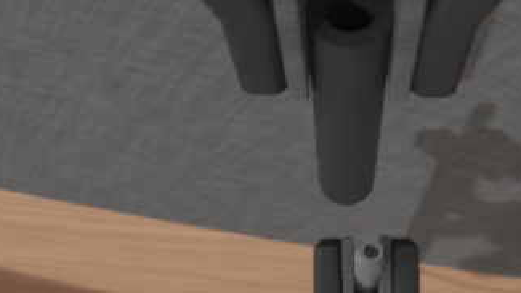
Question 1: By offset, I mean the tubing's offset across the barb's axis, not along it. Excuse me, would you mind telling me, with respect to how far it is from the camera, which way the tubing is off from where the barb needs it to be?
Too far from the camera

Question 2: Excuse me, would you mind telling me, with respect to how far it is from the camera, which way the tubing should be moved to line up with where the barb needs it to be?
Nearer the camera

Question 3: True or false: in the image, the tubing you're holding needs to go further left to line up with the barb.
False

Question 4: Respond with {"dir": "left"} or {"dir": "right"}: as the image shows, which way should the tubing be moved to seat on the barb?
{"dir": "right"}
